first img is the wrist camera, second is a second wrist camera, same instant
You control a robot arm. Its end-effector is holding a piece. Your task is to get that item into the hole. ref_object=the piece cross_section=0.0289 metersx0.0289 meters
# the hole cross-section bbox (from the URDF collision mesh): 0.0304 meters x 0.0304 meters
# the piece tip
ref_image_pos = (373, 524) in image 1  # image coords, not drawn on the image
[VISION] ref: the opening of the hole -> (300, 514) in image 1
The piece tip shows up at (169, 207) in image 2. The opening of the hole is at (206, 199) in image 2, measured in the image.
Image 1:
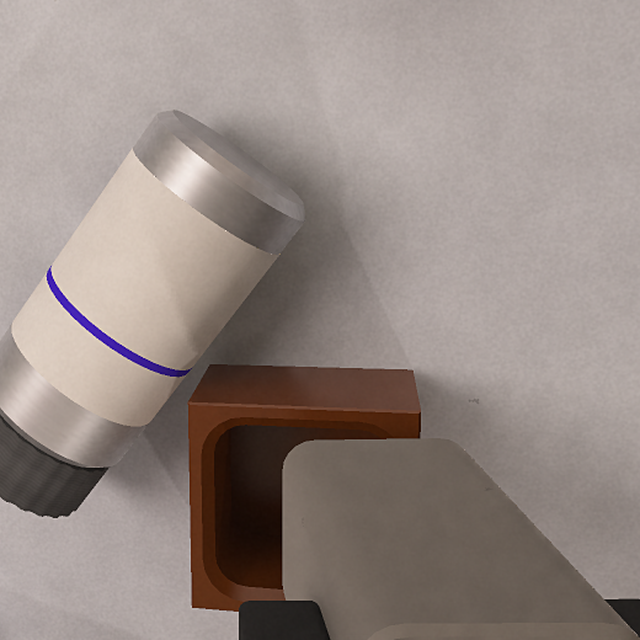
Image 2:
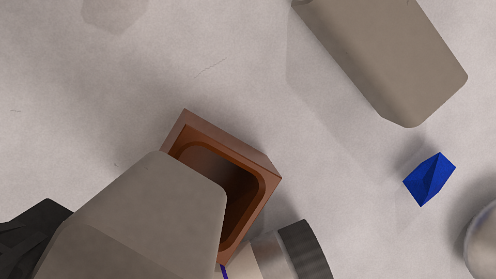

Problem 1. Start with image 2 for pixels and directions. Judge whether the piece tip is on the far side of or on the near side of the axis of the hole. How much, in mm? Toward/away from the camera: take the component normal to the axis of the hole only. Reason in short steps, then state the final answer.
Image 2: tip at (169, 207), hole at (206, 199)
Image 1: tip at (373, 524), hole at (300, 514)
Let g be the gap along the axis, d the offset away from image 2's camera, and s the offset to the right in image 2
s ≈ -12.1 mm
In image 2 it looks 0.2 mm out along the axis: 0.39 g + 0.91 d + 0.1 s = 0.2
In image 1 it looks -0.6 mm out along the axis: 0.38 g - 0.69 d + 0.61 s = -0.6
Solving: g = 11.6 mm, d = -3.4 mm
Answer: Near side, 3.4 mm

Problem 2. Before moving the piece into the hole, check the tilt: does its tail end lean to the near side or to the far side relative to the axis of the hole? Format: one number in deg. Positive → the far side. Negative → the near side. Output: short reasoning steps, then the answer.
Tip at (169, 207)
30 mm back along its center line: (145, 246)
If it were straight, that would be at (167, 257)
The difference has a component of 11.8 px to the near side
At about 3.7 px/mm, that's 11.8 / 3.7 = 3.2 mm
Its tail end leans asin(3.2 / 30) = 6° that way, so its tip points to the far side
Answer: -6

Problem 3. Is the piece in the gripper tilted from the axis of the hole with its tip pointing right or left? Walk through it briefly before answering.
Tip at (169, 207)
30 mm back along its center line: (145, 246)
If it were straight, that would be at (167, 257)
The difference has a component of 20.6 px left
At about 4.23 px/mm, that's 20.6 / 4.23 = 4.9 mm
Its tail end leans asin(4.9 / 30) = 9° that way, so its tip points right
Answer: Right
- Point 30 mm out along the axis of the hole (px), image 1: (289, 594)
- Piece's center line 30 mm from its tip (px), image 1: (423, 616)
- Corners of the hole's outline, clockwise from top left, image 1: (212, 426), (394, 434), (390, 603), (214, 589)
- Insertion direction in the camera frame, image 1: [0.25, -0.19, 0.95]
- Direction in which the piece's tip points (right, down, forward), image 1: [0.06, -0.19, 0.98]
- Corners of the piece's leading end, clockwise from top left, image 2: (153, 148), (228, 193), (184, 263), (110, 220)
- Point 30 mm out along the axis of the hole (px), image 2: (213, 241)
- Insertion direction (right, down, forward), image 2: [-0.17, -0.26, 0.95]
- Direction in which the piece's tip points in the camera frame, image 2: [0.00, -0.16, 0.99]
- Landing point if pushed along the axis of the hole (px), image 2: (169, 192)
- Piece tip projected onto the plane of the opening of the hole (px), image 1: (372, 497)

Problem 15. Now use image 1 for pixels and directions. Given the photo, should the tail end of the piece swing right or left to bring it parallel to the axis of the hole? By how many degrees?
Left, 11°

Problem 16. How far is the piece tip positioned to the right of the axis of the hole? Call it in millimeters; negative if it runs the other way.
+11.8

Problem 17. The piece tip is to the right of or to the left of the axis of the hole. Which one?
Right
